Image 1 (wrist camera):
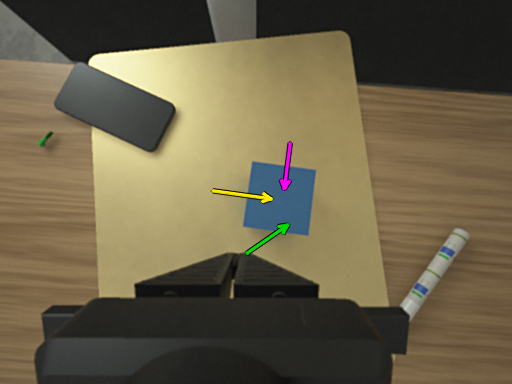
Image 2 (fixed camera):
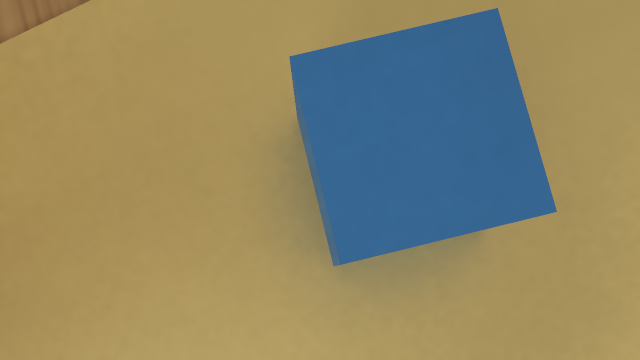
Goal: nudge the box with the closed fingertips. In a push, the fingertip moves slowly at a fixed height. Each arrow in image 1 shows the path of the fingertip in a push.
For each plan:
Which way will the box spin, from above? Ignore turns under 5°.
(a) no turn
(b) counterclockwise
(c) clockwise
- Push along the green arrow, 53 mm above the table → b
